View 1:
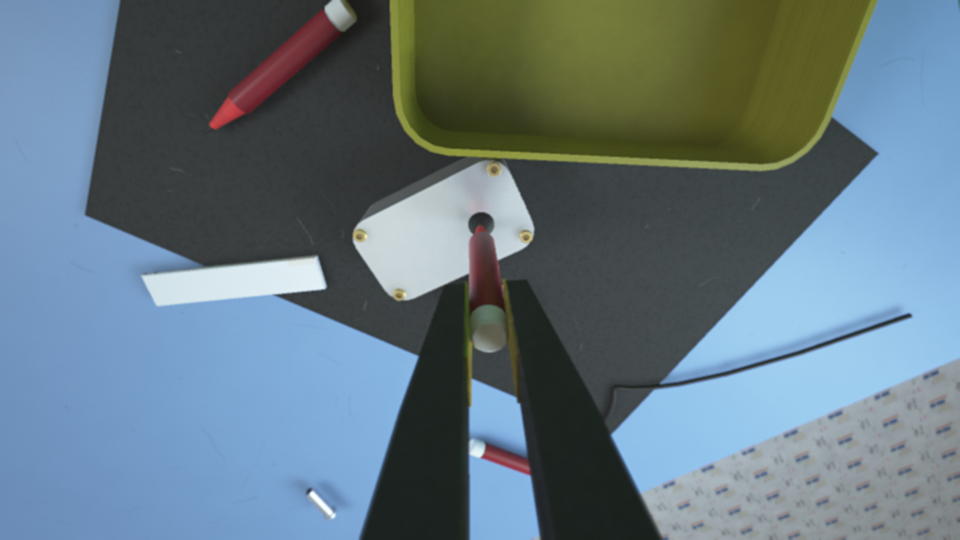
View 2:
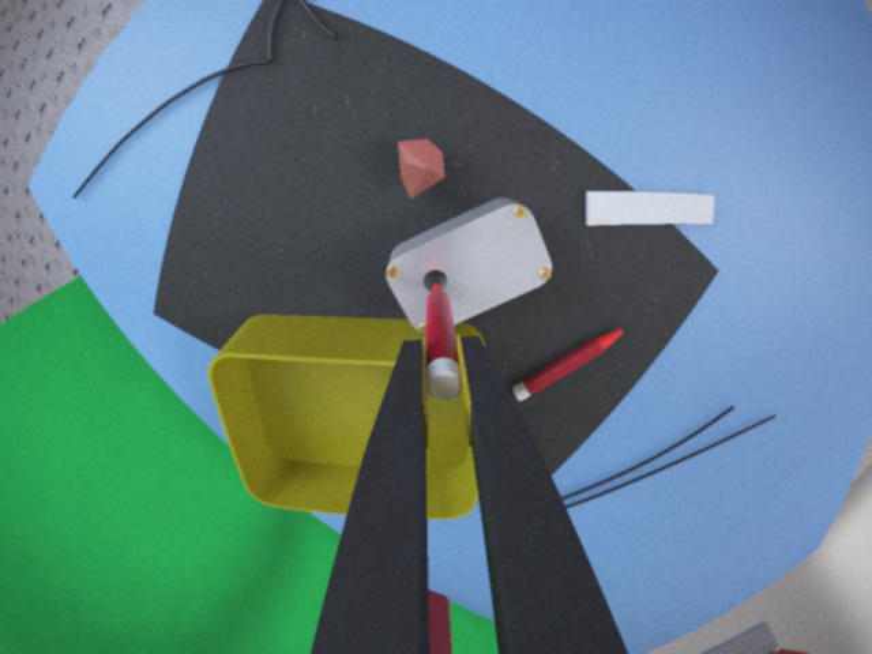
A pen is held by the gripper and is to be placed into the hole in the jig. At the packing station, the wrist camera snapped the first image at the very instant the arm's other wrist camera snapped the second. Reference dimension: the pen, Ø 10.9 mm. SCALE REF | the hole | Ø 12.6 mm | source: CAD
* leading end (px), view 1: (480, 224)
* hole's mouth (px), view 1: (481, 224)
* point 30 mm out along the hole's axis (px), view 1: (483, 249)
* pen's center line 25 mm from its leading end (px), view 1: (481, 245)
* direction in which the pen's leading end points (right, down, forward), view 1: [-0.03, -0.44, 0.90]
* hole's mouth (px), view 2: (435, 281)
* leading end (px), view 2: (436, 283)
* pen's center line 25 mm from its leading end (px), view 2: (438, 302)
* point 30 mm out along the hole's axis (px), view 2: (437, 304)
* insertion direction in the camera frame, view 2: [-0.03, -0.44, 0.90]
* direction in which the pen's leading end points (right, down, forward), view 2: [-0.02, -0.44, 0.90]
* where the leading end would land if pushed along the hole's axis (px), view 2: (436, 282)
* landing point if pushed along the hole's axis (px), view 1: (480, 223)
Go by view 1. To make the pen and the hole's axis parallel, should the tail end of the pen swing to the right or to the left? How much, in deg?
0°
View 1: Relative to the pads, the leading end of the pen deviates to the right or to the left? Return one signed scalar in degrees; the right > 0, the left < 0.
0
